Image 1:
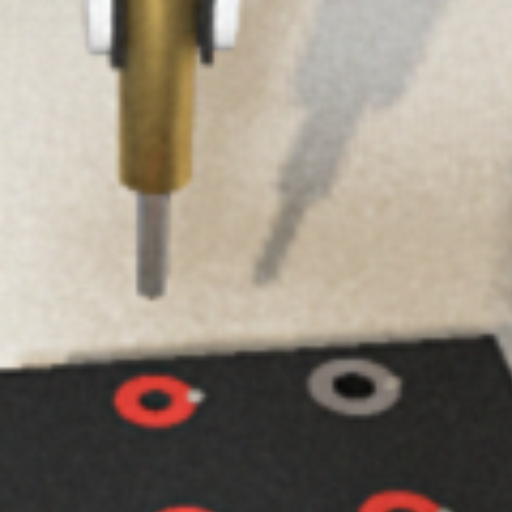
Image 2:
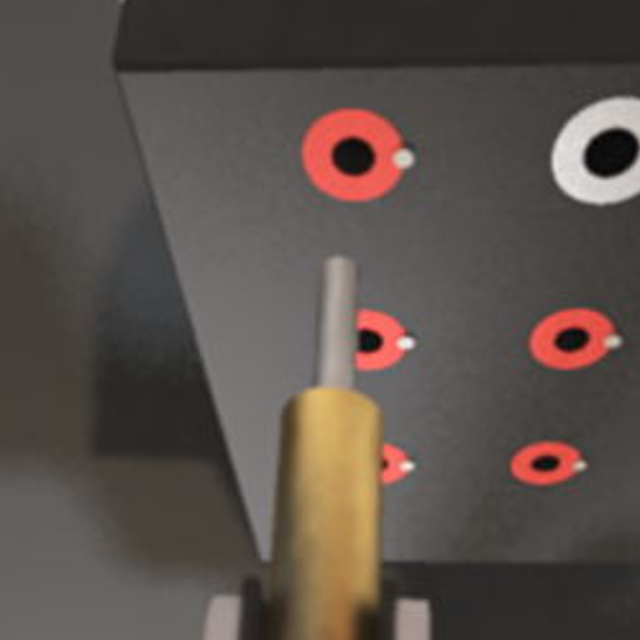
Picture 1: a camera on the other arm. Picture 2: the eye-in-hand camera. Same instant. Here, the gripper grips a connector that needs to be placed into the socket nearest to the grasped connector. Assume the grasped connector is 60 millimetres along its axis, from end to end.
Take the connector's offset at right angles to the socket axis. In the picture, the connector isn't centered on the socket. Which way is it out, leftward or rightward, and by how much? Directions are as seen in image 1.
Leftward, 0.9 mm
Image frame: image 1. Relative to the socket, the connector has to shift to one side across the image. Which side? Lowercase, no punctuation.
right
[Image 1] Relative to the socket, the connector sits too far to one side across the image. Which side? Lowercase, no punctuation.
left
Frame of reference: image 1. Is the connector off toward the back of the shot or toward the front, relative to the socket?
Toward the back
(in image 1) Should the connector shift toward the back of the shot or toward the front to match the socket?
Toward the front
